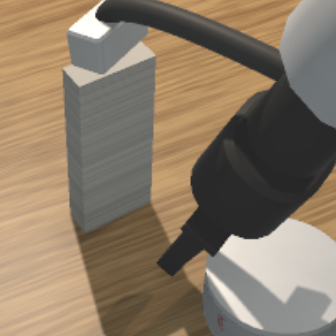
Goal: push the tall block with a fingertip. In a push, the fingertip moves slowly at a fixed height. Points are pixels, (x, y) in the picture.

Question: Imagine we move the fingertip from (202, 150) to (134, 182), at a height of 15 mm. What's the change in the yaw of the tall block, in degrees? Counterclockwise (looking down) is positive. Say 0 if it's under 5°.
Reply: 0
